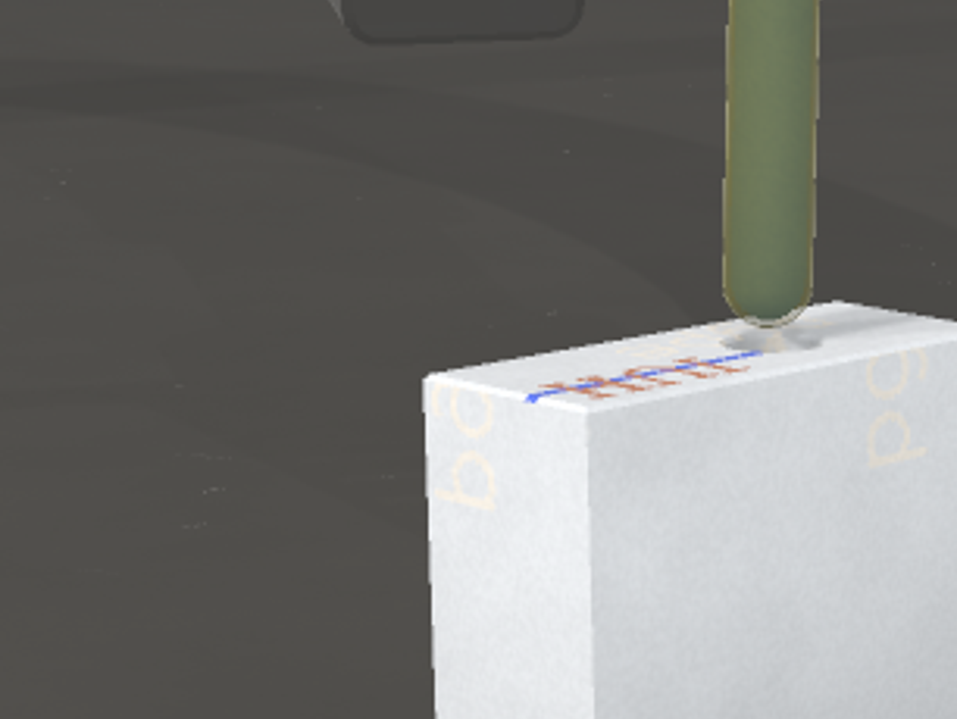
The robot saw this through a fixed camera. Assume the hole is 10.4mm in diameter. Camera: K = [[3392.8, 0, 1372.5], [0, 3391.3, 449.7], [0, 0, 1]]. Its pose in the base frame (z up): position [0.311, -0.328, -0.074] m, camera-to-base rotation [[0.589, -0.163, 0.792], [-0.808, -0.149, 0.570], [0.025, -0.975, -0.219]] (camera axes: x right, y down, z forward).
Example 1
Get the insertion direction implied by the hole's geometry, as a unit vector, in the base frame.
[0.00, 0.00, -1.00]
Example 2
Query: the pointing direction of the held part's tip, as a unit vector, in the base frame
[-0.03, 0.02, -1.00]
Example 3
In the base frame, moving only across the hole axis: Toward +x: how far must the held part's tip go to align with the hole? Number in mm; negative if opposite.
-1.4
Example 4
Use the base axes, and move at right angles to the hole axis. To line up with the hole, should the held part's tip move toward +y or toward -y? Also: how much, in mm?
2.4 mm -y
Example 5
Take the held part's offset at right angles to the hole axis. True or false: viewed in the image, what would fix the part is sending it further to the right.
True
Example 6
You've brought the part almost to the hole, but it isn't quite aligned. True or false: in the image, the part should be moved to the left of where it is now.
False
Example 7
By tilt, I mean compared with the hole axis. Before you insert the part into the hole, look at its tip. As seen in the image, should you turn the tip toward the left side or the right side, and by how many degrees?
The right side, 2 degrees
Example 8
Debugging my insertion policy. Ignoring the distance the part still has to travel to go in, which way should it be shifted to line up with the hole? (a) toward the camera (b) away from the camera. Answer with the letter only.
a
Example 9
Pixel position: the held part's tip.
[766, 326]
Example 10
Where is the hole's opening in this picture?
[773, 342]
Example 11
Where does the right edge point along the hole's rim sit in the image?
[822, 342]
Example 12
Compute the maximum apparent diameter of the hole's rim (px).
97
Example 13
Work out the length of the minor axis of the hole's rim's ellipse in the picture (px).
18
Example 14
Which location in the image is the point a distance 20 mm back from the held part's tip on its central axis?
[771, 142]
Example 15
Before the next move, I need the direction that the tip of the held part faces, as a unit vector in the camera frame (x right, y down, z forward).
[-0.06, 0.98, 0.21]
